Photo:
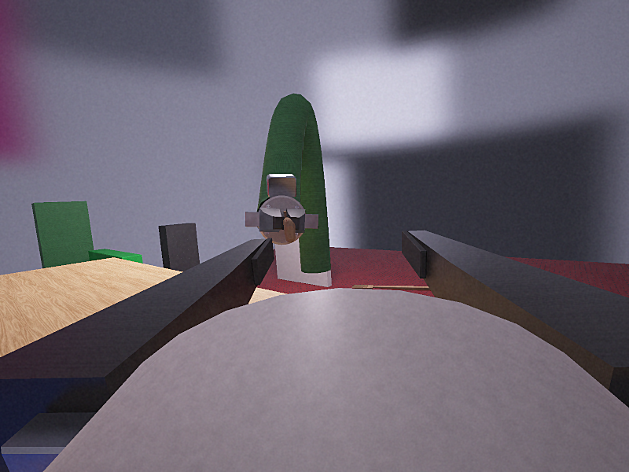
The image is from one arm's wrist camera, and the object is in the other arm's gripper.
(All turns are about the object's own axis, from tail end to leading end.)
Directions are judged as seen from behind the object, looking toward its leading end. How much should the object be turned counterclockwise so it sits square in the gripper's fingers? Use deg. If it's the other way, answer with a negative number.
4
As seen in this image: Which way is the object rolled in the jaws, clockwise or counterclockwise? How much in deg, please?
Counterclockwise, 4°
